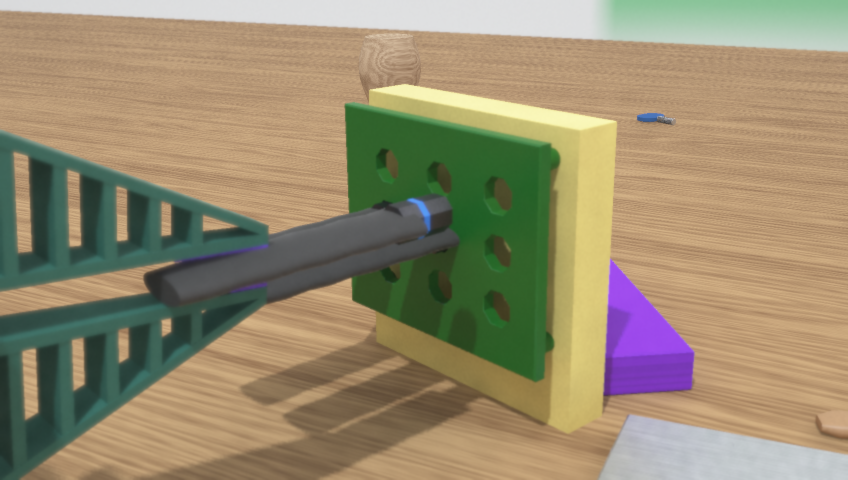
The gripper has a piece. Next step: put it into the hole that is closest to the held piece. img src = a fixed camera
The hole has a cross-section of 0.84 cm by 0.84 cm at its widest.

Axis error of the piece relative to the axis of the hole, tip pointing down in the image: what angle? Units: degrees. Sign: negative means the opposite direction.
0

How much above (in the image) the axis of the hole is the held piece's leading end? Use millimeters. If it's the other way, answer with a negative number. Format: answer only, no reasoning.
0

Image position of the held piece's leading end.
(440, 211)

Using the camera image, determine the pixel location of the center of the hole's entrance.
(497, 196)

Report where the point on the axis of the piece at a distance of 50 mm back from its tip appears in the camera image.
(237, 268)

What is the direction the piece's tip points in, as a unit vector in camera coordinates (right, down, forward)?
[0.74, -0.22, 0.63]

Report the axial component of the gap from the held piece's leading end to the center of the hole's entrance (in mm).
17 mm

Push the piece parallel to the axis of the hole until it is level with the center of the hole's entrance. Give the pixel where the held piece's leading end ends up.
(497, 196)

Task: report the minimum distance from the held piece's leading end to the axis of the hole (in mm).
0 mm
